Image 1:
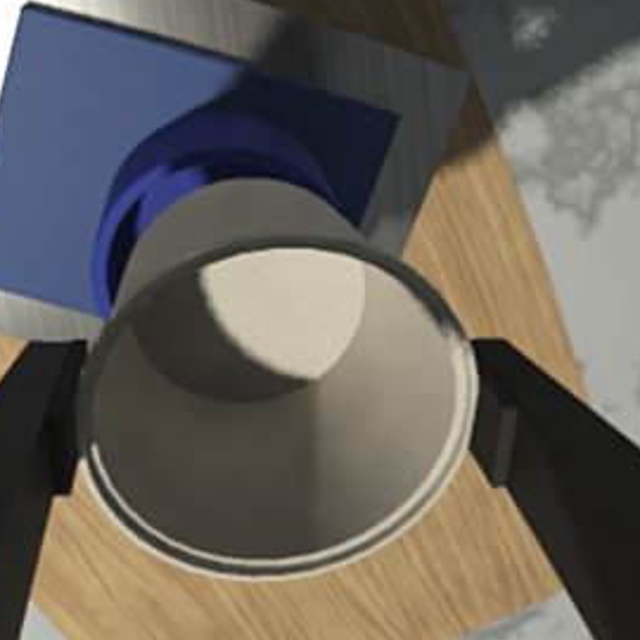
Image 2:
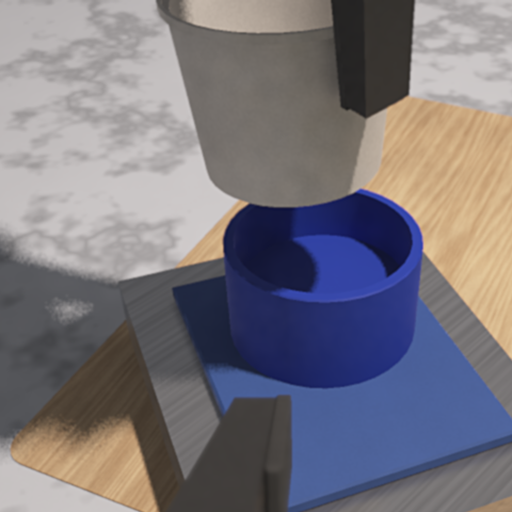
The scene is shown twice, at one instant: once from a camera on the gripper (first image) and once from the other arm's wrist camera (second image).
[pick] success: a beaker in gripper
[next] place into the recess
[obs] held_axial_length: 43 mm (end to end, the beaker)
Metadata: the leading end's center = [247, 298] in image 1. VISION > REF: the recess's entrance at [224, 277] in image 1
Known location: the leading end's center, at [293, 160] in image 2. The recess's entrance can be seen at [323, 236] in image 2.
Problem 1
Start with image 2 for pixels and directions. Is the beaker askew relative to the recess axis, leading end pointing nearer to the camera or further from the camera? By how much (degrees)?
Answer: nearer, 1°

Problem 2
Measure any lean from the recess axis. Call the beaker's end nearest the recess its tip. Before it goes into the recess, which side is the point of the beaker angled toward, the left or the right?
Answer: It's angled toward the right.

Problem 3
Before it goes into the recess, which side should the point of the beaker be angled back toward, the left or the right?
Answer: It should be angled back toward the left.

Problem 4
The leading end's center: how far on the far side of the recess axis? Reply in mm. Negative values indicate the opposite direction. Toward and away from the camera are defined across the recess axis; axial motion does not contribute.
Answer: -2

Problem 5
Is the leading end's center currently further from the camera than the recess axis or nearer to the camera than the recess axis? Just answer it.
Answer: nearer

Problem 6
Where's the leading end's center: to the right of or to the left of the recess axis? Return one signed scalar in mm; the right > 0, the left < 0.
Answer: -8

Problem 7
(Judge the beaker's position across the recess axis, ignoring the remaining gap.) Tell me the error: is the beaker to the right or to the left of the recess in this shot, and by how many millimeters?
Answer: To the left, 8 millimeters
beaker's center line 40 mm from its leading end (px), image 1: [278, 418]
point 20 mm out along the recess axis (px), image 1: [228, 320]
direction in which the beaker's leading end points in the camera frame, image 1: [-0.04, -0.37, 0.93]
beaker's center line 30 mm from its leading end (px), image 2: [285, 44]
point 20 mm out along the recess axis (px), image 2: [323, 174]
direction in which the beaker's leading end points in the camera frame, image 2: [0.03, 0.76, 0.65]
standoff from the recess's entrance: 25 mm
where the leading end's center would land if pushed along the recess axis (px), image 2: [295, 241]
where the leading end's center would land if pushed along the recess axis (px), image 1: [239, 244]

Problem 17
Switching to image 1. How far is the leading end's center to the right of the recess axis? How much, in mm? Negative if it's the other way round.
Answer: 4

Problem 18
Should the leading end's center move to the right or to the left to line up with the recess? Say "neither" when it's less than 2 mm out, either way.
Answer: left
